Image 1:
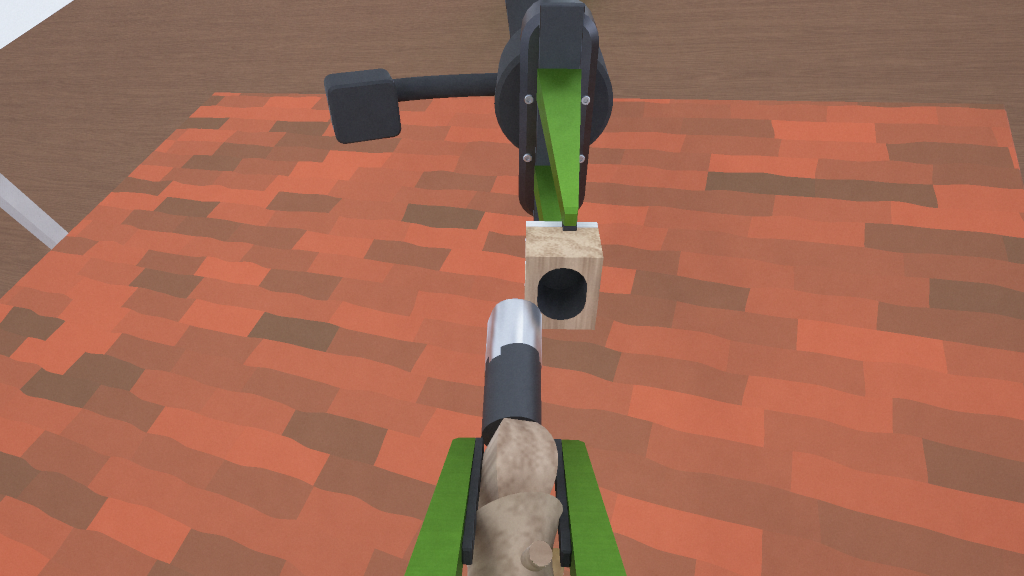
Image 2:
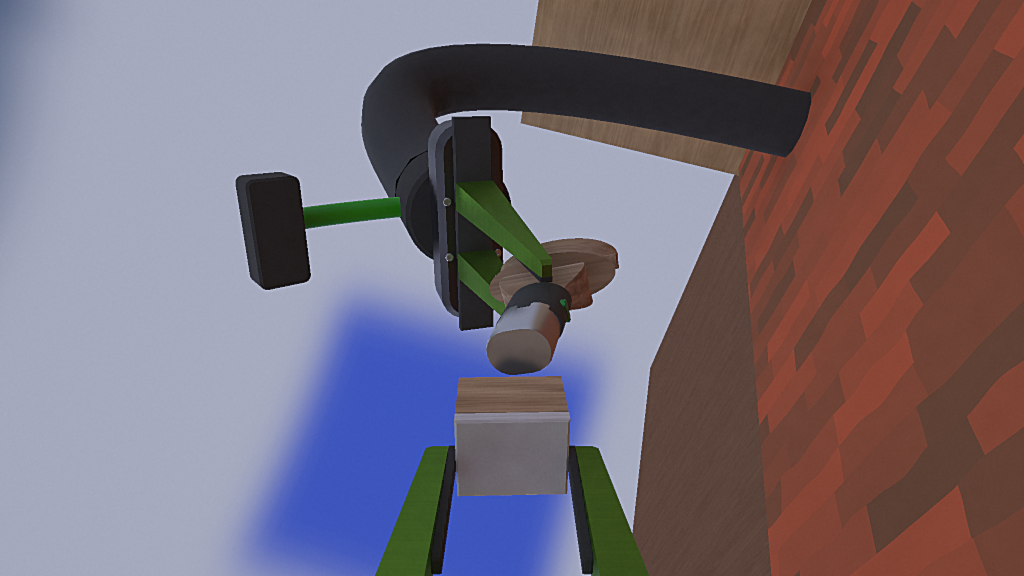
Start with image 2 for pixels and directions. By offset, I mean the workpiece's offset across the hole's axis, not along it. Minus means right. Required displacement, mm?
4 mm
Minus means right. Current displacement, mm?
-4 mm
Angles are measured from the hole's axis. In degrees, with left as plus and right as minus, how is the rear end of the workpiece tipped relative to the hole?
-14°
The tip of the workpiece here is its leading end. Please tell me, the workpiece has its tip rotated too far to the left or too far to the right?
Too far to the left.
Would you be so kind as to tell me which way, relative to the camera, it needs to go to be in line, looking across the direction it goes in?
Away from the camera
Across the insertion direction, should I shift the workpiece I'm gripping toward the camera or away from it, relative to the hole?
I should shift it away from the camera.
